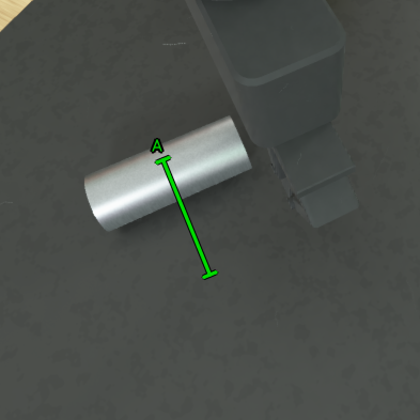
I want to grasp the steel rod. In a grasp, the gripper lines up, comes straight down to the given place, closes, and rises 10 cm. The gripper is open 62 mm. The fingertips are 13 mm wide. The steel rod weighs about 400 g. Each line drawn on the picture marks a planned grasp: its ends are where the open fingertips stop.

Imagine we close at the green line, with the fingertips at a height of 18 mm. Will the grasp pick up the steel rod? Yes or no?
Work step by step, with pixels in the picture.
Open fingertips: (163, 160) and (209, 274)
Way in: a finger hits the steel rod at (145, 157).
Answer: No
